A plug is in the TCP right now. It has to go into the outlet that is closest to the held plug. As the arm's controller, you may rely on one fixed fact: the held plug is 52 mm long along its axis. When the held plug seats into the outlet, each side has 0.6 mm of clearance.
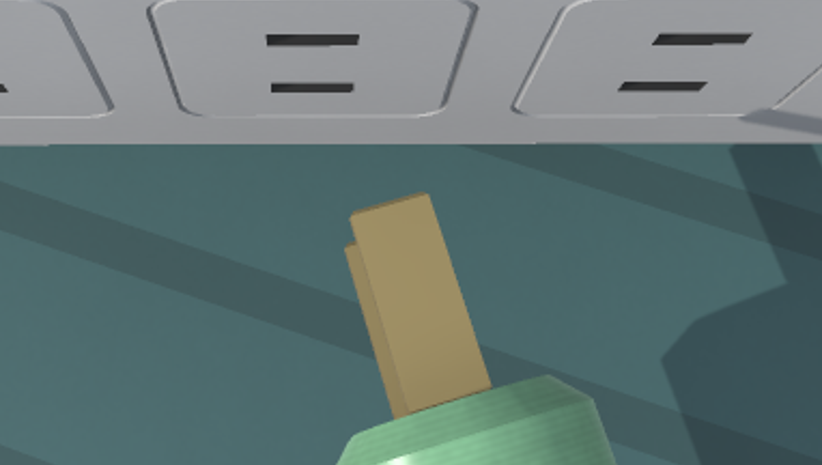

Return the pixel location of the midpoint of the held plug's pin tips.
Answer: (382, 219)

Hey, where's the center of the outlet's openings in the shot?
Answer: (312, 65)

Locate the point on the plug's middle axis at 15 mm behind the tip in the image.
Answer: (440, 406)

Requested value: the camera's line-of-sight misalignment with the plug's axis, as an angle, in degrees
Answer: 80°

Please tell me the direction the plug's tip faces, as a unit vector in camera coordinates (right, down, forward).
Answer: [-0.27, -0.88, 0.40]

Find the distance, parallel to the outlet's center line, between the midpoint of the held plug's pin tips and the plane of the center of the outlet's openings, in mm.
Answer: 13.3 mm

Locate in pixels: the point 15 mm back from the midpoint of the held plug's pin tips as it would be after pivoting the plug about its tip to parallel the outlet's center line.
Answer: (387, 414)

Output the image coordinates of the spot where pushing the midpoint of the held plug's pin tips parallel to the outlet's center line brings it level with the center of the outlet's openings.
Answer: (378, 65)

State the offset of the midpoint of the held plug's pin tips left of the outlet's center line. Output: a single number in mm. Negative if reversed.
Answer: -5.7

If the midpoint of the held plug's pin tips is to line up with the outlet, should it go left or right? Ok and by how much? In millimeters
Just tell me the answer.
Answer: Left, 5.7 mm

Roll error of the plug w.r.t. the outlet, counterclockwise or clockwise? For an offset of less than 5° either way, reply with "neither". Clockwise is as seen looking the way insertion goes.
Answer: neither

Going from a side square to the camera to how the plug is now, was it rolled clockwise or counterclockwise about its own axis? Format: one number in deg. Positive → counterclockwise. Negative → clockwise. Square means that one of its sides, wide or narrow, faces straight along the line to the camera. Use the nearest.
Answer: -7
